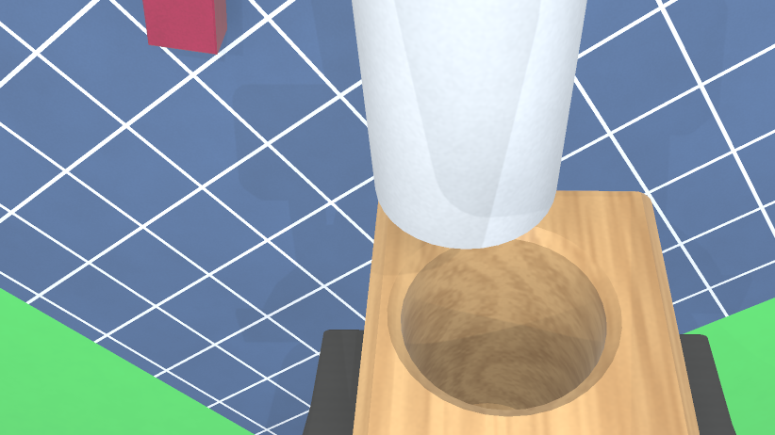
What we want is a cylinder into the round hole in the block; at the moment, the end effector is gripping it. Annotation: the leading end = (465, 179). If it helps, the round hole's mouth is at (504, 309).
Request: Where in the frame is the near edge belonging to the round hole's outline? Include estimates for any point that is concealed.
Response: (501, 403)
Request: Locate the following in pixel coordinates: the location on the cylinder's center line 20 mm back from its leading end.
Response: (467, 81)
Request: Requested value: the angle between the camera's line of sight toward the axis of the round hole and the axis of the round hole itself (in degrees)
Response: 35°
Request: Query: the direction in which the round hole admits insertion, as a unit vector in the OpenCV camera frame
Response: [0.00, 0.61, 0.79]
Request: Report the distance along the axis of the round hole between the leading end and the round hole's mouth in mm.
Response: 7.2 mm
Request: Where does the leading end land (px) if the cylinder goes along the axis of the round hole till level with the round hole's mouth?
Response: (465, 207)
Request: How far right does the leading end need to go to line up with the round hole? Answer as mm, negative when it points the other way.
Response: 7.3
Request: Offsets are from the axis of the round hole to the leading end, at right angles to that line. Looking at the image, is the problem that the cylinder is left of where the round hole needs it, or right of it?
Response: It's left of it.
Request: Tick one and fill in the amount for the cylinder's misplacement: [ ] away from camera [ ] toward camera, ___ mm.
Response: Away from camera, 21.2 mm
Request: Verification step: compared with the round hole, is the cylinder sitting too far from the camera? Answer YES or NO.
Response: YES
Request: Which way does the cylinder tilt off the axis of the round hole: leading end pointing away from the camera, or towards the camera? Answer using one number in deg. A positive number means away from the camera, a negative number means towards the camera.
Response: 0
